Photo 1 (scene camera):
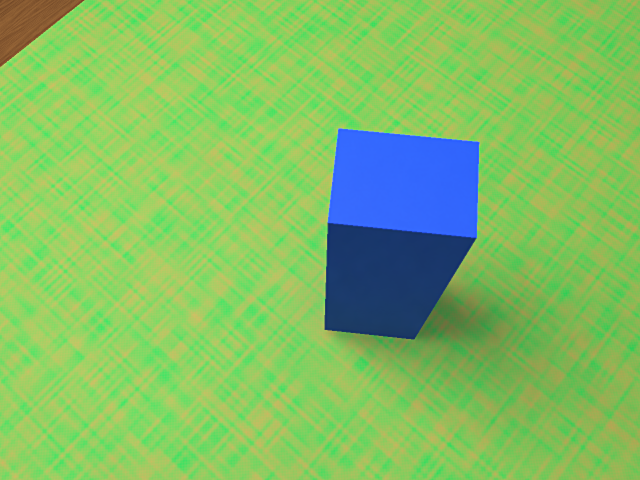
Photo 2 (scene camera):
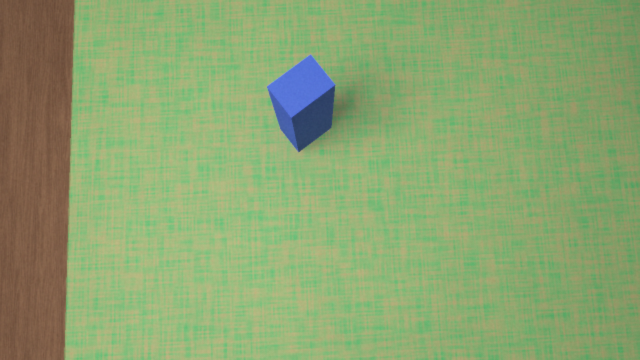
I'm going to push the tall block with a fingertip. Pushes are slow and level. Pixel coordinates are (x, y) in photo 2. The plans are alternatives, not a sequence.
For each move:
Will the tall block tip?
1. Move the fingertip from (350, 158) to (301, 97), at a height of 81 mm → Yes
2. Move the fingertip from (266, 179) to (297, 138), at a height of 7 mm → No
